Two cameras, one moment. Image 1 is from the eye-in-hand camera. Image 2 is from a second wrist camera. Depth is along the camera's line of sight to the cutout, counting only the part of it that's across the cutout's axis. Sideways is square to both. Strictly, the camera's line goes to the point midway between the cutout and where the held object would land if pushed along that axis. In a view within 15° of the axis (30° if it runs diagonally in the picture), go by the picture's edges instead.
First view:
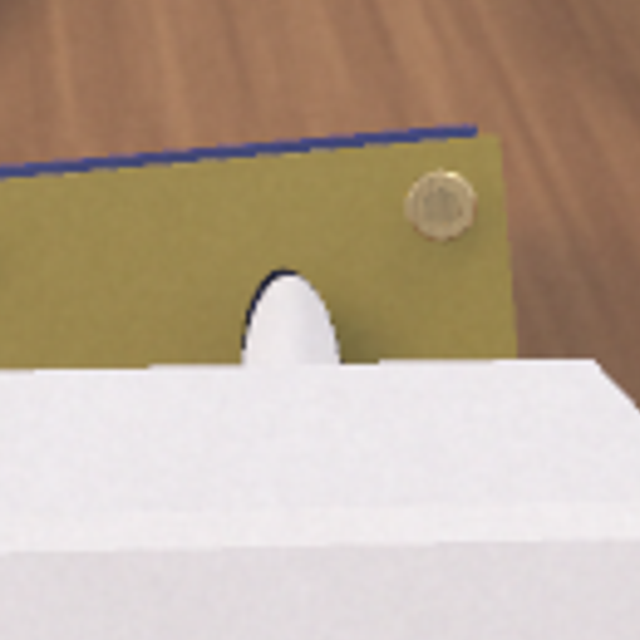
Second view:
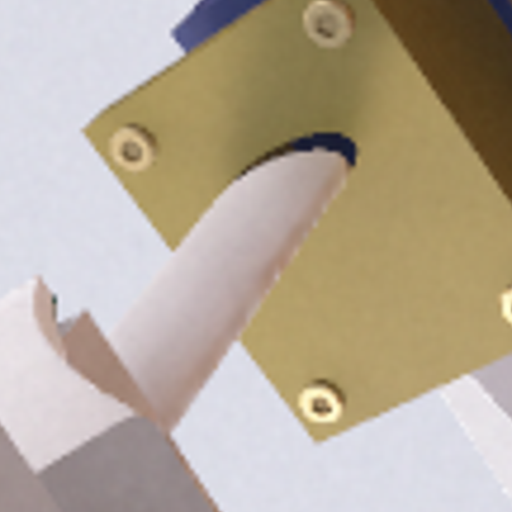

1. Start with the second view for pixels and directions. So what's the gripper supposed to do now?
Swing the held peg's back end 2.4 deg farther from the camera, pivoting on its tip. Turn it 4.1 deg counterclockwise, as seen from its back end. Then slide it straight in.
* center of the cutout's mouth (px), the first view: (293,391)
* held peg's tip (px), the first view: (292,398)
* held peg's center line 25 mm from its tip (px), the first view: (291,462)
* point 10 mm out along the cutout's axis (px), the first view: (289,409)
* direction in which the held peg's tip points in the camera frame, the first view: [-0.02, -0.13, 0.99]
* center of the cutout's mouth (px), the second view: (287,181)
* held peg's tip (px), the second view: (276,195)
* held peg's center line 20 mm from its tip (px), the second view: (224,264)
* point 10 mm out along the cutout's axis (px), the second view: (261,216)
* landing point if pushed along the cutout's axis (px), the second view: (287,181)
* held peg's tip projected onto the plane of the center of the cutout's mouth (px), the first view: (293,391)
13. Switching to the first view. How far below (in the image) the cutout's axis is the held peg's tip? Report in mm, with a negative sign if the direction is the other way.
0.0
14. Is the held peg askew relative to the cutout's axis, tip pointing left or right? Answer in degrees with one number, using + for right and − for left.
-1.6
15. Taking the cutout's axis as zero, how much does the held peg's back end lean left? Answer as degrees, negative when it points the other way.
-1.6
